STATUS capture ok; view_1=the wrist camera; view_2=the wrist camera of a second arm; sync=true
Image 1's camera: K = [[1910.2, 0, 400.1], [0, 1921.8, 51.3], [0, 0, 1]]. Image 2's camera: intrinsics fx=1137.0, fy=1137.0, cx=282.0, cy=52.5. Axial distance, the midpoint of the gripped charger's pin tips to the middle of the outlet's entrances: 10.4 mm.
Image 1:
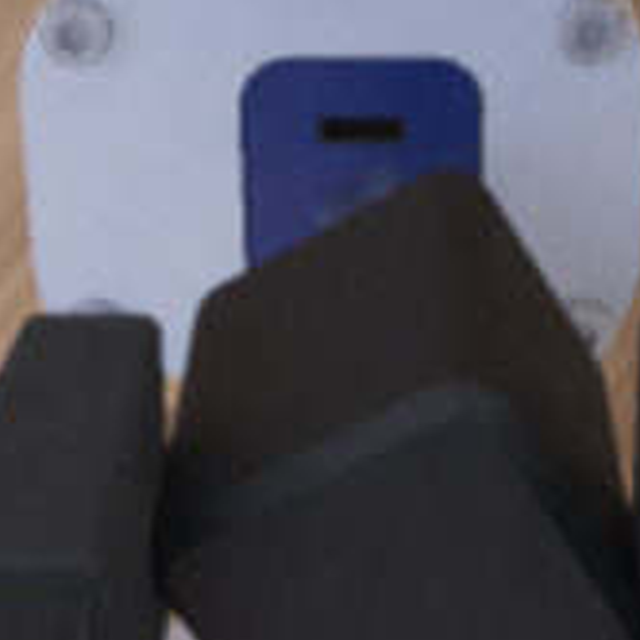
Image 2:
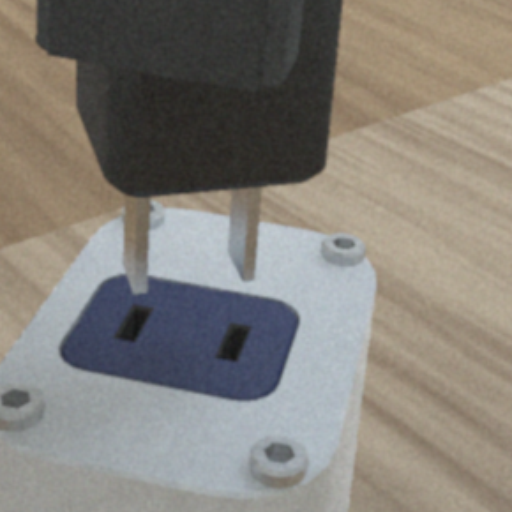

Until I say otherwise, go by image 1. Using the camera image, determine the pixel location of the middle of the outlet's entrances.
(362, 196)

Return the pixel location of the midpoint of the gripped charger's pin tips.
(400, 240)

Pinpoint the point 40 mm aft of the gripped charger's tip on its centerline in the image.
(400, 528)

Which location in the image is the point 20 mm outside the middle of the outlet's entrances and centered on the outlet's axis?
(358, 308)

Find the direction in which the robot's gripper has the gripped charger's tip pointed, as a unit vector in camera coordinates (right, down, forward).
[0.00, -0.37, 0.93]

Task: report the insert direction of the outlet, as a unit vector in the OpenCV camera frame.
[0.00, -0.37, 0.93]

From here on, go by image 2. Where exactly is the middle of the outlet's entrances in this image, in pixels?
(183, 332)

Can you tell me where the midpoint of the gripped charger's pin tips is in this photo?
(188, 274)

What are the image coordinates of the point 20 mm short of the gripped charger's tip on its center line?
(197, 118)

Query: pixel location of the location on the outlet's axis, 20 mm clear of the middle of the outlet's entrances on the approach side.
(191, 187)

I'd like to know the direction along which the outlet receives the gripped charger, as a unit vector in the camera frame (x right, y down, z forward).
[-0.08, 0.93, 0.36]

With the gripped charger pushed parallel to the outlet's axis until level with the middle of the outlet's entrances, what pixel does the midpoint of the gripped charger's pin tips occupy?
(184, 349)

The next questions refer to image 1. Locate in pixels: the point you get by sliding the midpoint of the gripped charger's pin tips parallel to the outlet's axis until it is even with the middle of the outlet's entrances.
(400, 185)

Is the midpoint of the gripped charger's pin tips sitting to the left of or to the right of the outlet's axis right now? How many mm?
Right, 3.3 mm

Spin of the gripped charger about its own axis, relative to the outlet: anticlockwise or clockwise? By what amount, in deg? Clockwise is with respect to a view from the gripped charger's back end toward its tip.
Anticlockwise, 30.4°

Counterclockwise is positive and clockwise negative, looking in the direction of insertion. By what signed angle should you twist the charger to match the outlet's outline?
-30.4°

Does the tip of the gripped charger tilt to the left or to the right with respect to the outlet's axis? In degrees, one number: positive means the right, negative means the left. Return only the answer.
0.0

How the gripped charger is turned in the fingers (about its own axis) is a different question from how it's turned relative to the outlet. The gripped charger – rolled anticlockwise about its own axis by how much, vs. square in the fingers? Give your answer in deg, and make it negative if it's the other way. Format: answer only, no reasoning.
+30.4
